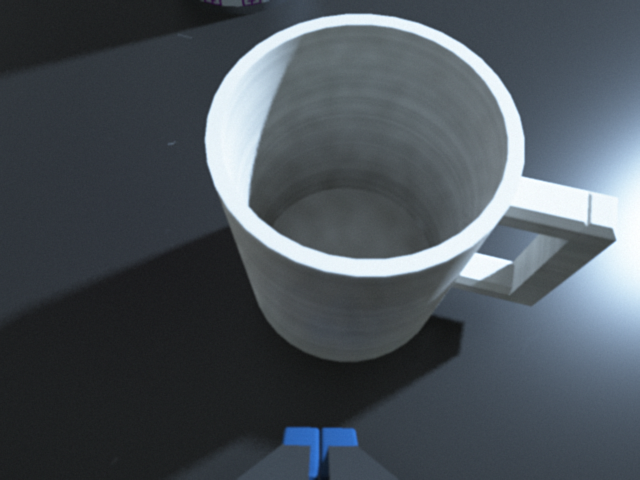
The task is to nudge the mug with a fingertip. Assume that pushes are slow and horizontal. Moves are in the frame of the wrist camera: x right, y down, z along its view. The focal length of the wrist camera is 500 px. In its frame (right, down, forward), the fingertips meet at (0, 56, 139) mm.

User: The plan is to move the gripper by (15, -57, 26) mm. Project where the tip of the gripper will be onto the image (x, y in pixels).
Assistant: (366, 239)

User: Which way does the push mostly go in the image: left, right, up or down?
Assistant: up

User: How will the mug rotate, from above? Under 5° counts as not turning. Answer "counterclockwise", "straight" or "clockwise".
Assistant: straight
